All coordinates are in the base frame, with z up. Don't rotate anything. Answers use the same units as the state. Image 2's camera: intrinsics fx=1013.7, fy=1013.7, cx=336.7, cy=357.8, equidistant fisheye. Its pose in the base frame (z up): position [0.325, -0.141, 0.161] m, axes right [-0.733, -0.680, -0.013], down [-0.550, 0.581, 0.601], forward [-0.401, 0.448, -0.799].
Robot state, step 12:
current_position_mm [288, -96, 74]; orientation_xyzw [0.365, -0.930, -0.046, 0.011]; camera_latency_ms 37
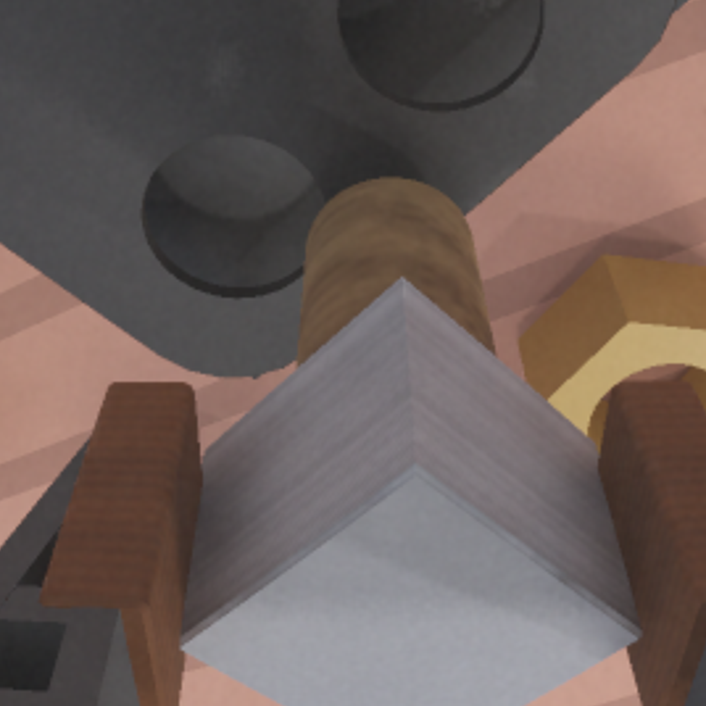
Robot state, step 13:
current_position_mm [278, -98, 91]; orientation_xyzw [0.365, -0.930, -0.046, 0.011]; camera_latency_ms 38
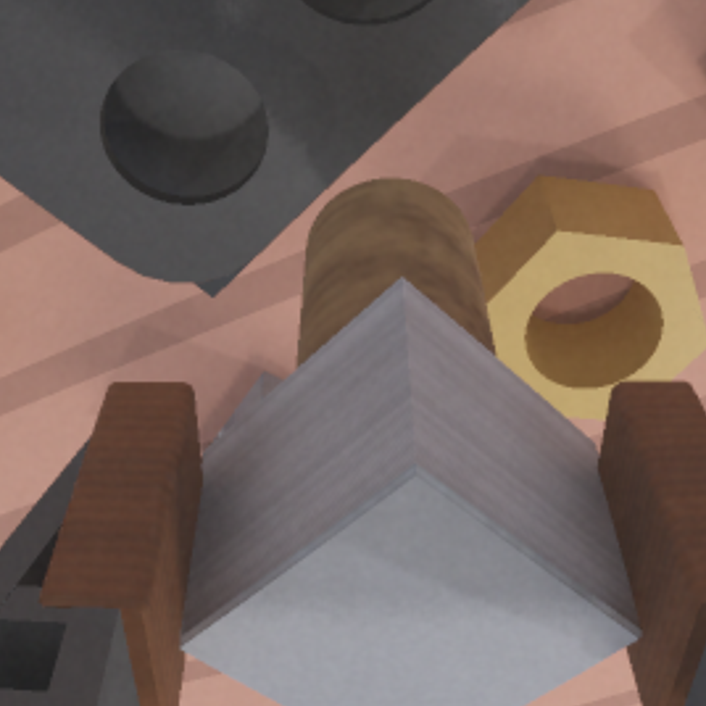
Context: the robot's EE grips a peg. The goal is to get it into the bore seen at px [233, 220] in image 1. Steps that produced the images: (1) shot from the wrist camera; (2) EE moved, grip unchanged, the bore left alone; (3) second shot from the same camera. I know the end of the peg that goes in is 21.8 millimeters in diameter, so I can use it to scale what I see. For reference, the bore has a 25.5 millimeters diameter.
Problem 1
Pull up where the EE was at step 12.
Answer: [288, -96, 74]
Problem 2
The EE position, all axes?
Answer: [278, -98, 91]
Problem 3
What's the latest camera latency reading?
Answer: 38 ms
